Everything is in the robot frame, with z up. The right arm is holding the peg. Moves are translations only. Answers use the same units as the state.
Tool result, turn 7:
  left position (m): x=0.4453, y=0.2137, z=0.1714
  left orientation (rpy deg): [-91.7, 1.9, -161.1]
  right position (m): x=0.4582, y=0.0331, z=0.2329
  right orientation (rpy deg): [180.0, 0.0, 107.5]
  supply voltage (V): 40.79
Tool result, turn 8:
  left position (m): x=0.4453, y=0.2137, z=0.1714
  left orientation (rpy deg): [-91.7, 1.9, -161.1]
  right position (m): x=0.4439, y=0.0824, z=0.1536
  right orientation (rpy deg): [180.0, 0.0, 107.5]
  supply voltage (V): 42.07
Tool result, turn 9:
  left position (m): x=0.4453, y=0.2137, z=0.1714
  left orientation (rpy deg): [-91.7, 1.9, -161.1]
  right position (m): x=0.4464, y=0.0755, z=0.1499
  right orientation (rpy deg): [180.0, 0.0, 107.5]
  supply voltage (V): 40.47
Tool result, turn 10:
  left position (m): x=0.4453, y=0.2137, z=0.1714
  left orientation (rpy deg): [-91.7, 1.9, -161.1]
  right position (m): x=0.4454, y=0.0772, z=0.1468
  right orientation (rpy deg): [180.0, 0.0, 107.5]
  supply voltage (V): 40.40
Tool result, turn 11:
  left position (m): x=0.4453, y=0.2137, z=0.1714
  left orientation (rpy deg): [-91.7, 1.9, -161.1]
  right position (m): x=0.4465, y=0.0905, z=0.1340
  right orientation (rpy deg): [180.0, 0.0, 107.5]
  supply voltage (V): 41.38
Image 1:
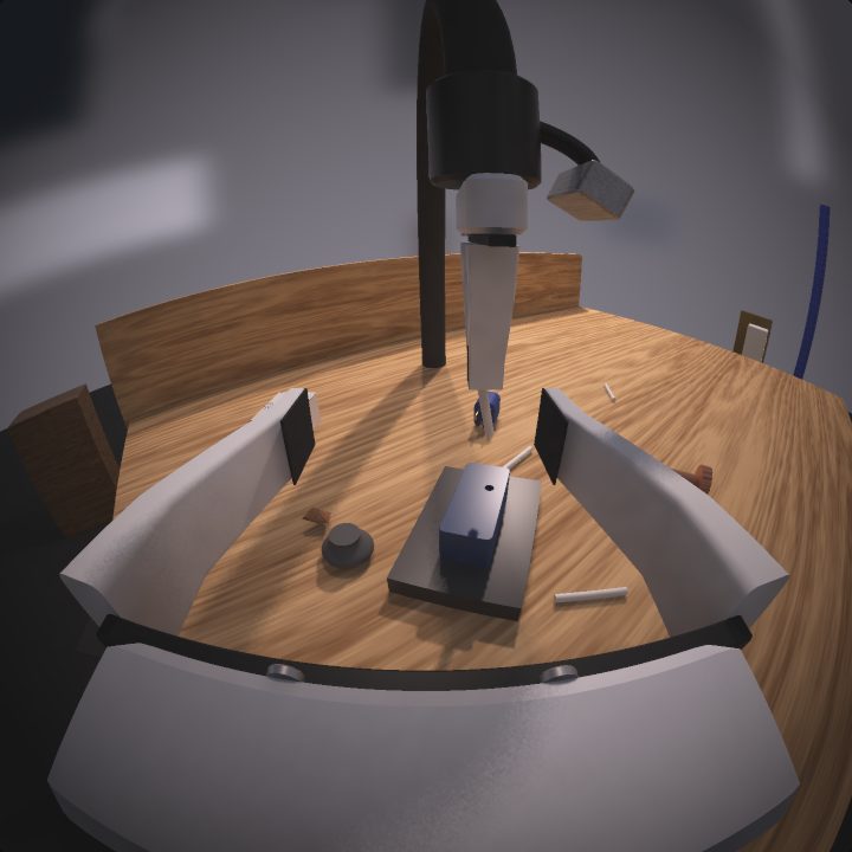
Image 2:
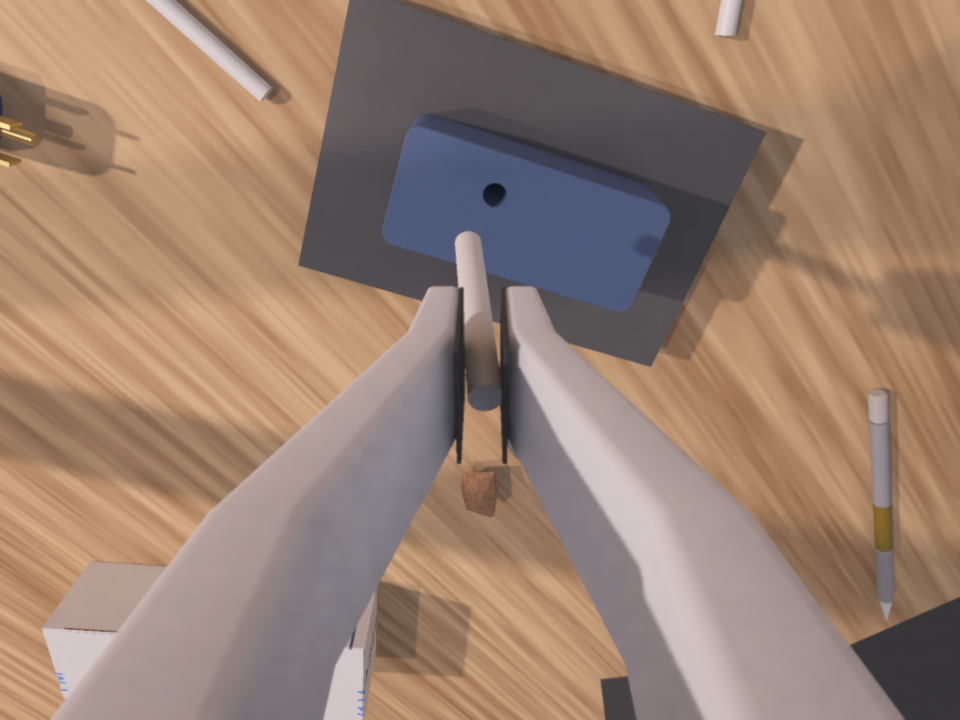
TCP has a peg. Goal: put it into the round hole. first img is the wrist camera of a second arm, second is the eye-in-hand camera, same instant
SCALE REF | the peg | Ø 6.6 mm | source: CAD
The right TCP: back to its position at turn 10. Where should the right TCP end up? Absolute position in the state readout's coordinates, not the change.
x=0.4454, y=0.0772, z=0.1468
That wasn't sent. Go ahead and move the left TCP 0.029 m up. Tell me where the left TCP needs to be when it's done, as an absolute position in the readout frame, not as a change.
x=0.4453, y=0.2137, z=0.2004
